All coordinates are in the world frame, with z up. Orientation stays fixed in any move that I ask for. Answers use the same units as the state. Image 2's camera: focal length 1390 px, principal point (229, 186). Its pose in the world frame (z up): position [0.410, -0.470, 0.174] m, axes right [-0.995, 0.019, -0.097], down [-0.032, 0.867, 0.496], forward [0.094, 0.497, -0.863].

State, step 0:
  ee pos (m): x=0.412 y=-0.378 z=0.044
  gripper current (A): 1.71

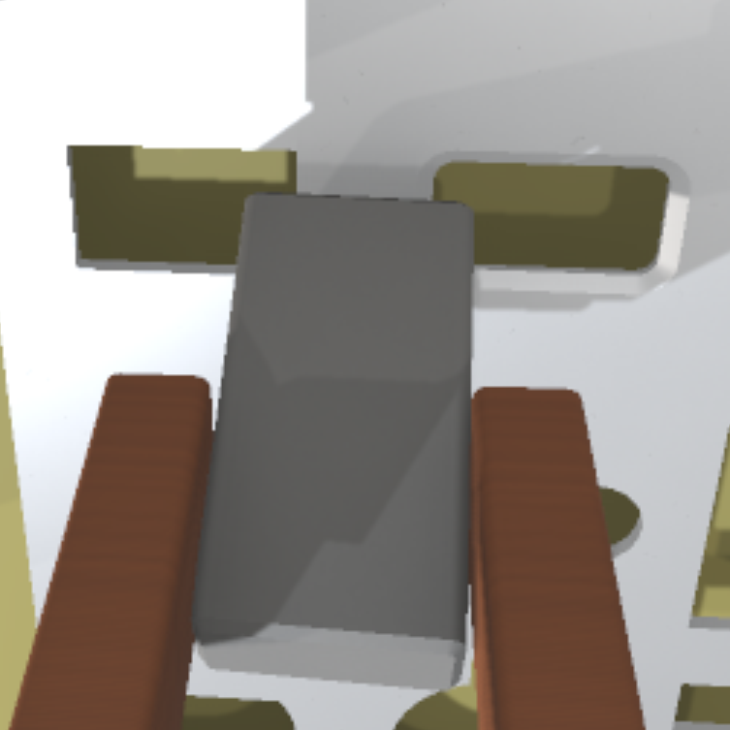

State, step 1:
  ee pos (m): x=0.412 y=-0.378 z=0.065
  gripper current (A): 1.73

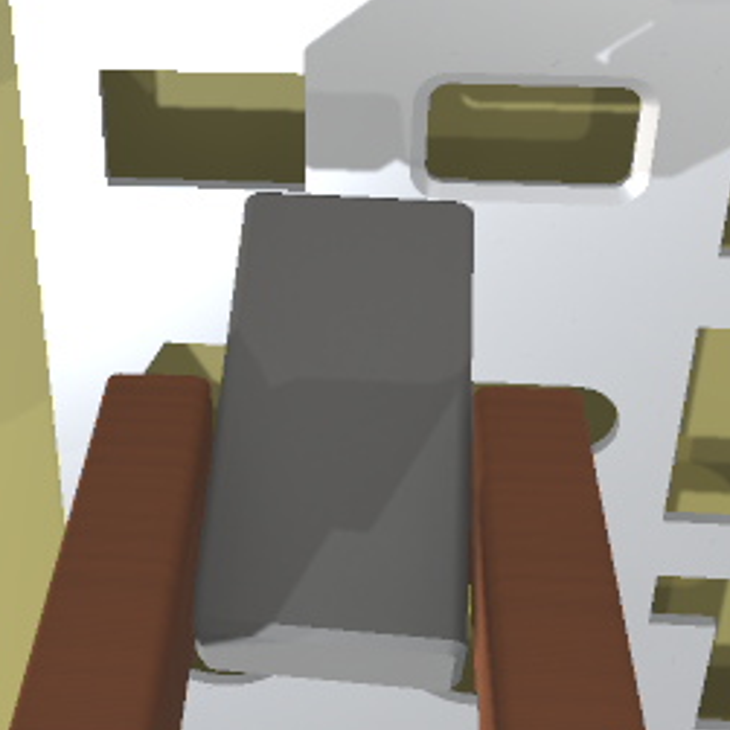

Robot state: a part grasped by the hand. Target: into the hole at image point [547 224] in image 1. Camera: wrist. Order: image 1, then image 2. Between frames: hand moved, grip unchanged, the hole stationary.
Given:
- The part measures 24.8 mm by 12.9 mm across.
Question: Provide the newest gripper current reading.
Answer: 1.73 A

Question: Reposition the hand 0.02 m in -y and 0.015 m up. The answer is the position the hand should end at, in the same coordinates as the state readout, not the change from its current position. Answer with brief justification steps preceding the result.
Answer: Now at x=0.412 y=-0.378 z=0.065
Move by x=0.000 y=-0.020 z=0.015
x: 0.412 + 0.000 = 0.412
y: -0.378 - 0.020 = -0.398
z: 0.065 + 0.015 = 0.080
Answer: x=0.412 y=-0.398 z=0.080
